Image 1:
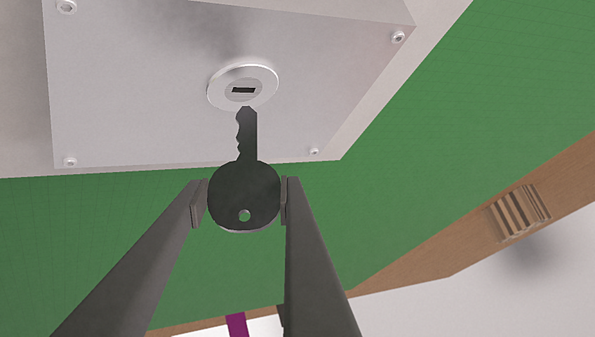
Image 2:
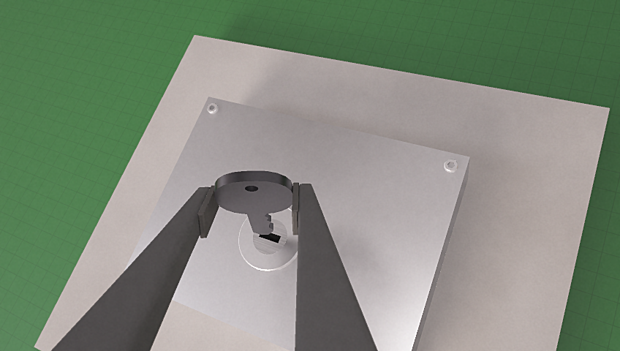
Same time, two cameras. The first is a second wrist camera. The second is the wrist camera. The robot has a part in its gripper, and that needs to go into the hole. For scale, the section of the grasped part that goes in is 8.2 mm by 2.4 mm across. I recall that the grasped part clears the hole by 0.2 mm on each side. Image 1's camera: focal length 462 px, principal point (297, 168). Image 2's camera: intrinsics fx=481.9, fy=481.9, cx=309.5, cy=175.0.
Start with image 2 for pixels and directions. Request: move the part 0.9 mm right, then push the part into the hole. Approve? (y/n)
No. That move goes the wrong way. Tilt the part's tail end 14 deg left and 5 deg down in the image, pivoting on its leading end. Turn it 24 deg clockwise, as seen from its tail end. Shift the part 0.9 mm left. Then push it straight in.
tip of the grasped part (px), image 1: (246, 107)
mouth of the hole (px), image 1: (243, 89)
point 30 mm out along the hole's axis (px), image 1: (263, 160)
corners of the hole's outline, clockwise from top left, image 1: (233, 87), (255, 87), (253, 92), (231, 92)
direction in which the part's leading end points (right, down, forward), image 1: [-0.03, -0.93, 0.37]
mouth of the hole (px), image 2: (269, 236)
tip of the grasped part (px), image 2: (264, 231)
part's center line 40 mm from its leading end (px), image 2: (251, 183)
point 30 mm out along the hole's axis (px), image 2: (239, 213)
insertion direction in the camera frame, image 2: [0.26, 0.37, 0.89]
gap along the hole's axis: 8.0 mm
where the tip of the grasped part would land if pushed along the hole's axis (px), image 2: (272, 237)
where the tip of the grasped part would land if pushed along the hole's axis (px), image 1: (241, 89)
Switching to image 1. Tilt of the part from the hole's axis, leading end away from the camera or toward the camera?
toward
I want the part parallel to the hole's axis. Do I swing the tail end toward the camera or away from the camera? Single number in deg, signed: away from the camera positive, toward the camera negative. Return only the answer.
-4
